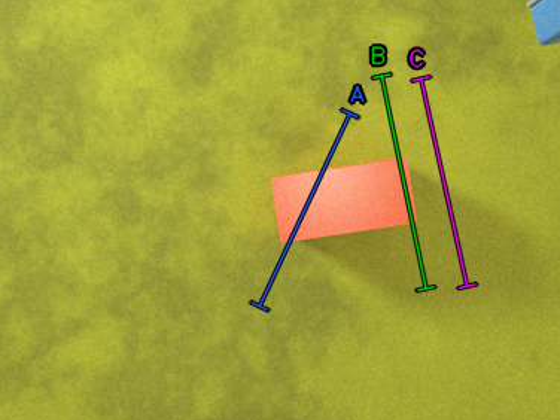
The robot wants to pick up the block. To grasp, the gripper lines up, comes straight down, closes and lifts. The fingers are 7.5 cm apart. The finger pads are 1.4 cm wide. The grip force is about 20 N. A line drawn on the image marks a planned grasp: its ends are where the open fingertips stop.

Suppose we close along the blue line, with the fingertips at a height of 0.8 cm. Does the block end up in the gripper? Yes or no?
Yes
